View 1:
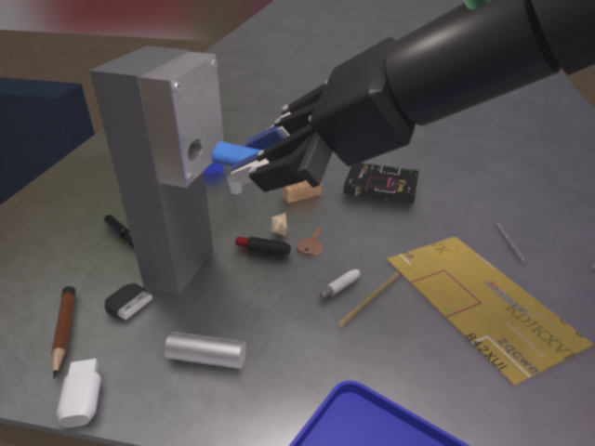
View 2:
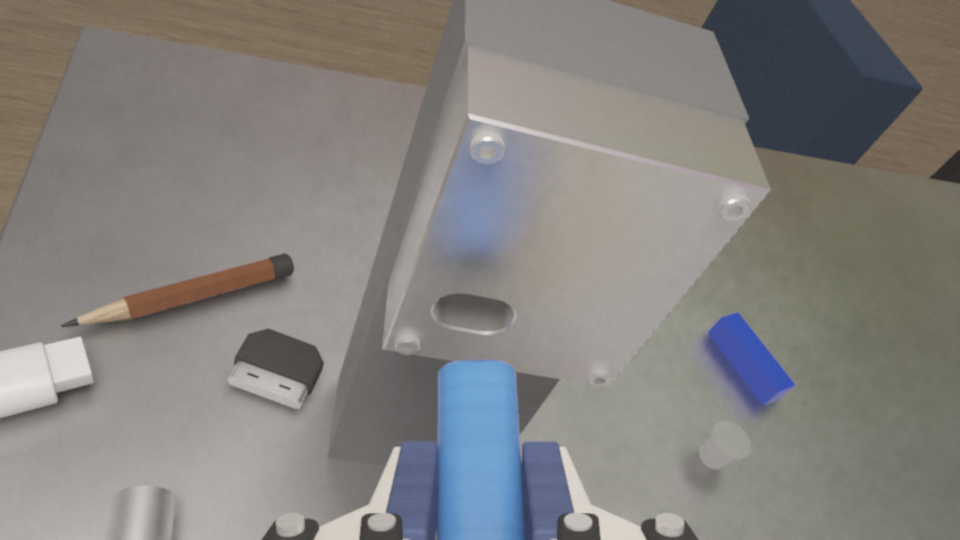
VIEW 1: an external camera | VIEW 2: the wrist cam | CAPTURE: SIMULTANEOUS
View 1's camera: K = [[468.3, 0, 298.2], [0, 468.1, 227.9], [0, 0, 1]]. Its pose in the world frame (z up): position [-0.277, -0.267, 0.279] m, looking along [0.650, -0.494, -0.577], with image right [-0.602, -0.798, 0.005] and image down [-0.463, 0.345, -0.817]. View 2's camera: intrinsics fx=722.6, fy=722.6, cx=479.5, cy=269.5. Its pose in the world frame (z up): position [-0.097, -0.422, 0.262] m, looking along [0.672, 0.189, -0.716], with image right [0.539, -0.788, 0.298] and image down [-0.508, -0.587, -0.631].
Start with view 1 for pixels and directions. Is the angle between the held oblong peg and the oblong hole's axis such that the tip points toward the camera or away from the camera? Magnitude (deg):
Toward, 5°

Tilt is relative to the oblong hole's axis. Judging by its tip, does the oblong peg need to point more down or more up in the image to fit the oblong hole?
down

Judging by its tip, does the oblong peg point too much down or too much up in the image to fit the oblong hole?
up

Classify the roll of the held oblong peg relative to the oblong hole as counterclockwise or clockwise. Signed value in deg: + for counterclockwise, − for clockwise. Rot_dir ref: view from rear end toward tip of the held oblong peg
17

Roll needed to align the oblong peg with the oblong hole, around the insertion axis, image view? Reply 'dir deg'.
cw 17
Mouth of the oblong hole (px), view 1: (195, 150)
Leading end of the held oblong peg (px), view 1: (215, 151)
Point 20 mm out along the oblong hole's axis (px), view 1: (220, 154)
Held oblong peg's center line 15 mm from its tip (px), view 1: (235, 156)
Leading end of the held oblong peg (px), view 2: (476, 369)
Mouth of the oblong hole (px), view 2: (473, 314)
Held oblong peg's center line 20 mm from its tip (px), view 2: (479, 454)
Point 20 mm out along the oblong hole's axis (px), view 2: (473, 385)
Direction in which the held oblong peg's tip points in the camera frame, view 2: [-0.03, -0.81, 0.59]
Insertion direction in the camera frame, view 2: [-0.01, -0.75, 0.66]
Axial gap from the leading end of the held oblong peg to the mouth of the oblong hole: 16.4 mm
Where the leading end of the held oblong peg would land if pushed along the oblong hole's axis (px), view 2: (476, 312)
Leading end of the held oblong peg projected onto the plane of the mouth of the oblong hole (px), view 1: (195, 148)

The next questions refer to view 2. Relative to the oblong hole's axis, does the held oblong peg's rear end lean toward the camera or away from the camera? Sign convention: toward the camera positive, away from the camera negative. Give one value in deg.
-5
